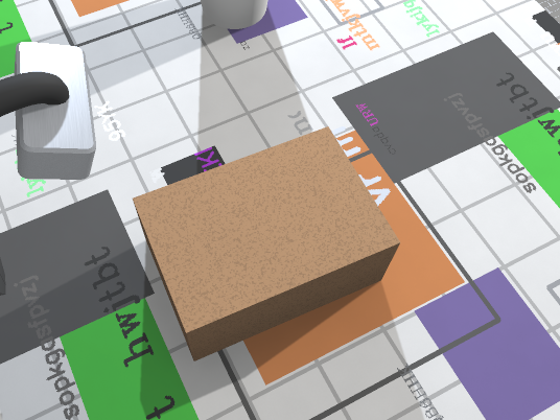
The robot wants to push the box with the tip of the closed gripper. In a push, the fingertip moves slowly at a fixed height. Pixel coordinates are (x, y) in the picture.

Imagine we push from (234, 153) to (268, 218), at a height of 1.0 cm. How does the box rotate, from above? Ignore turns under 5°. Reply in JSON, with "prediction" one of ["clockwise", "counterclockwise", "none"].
{"prediction": "clockwise"}
